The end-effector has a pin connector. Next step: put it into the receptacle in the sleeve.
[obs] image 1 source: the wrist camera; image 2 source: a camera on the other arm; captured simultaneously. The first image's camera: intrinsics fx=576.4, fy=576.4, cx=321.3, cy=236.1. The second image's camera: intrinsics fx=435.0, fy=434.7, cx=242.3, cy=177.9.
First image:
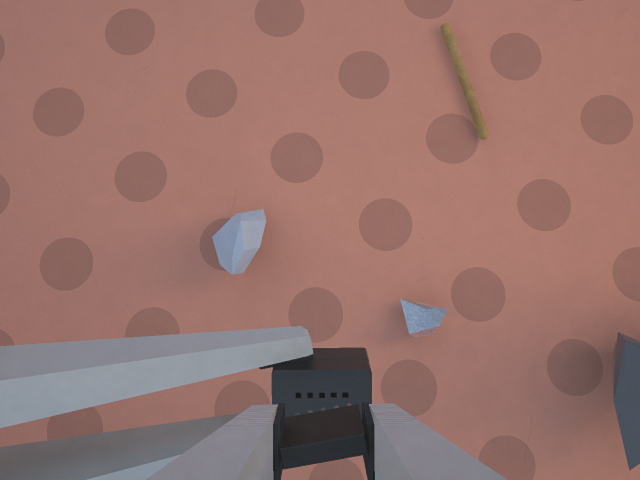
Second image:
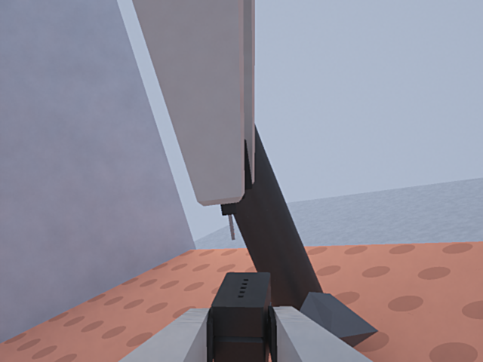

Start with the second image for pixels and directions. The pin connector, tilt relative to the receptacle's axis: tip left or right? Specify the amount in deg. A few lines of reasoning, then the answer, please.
Tip at (233, 234)
10 mm back along its center line: (228, 203)
If it were straight, that would be at (231, 203)
The difference has a component of 3.4 px left
At about 3.15 px/mm, that's 3.4 / 3.15 = 1.1 mm
Its back end leans asin(1.1 / 10) = 6° that way, so its tip points right
Final answer: right, 6°

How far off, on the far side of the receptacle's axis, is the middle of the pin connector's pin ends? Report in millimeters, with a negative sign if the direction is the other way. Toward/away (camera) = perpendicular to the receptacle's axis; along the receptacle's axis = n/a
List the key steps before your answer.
The second image: tip at (233, 234), receptacle at (243, 287)
The first image: tip at (323, 409), receptacle at (321, 395)
Let g be the gap along the axis, d the offset away from the second image's camera, and s the offset to the right in the second image
s ≈ -2.6 mm
In the second image it looks 16.6 mm out along the axis: 0.93 g + 0.36 d = 16.6
In the first image it looks 0.5 mm across the axis (right is positive): 0.98 d + 0.18 s = 0.5
Solving: g = 17.5 mm, d = 1.0 mm
Final answer: 1.0

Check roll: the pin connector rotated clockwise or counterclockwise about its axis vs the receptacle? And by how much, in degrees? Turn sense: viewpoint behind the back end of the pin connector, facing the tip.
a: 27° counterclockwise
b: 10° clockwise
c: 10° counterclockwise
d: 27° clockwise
c

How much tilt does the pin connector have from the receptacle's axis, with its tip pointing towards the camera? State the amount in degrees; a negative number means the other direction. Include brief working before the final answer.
If it were straight, the pin connector would be seen about 76° from end-on
It's seen about 77° from end-on
Its back end leans 77 - 76 = 1° farther from the camera, so its tip points closer to the camera
Final answer: 1

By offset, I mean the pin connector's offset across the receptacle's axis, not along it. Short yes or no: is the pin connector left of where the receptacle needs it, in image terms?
Yes

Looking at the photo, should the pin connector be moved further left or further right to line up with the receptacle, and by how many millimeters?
Further right, 2.6 mm

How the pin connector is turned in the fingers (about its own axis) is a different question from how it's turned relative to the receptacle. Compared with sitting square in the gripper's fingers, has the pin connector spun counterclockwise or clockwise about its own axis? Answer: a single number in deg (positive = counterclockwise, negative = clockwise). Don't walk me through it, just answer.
10
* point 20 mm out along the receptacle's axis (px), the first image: (321, 424)
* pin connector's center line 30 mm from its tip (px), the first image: (323, 450)
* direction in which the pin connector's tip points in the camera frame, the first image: [0.00, 0.01, 1.00]
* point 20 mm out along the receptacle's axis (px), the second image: (241, 227)
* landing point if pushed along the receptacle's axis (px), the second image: (235, 286)
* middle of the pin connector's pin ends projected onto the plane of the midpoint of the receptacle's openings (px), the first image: (323, 386)
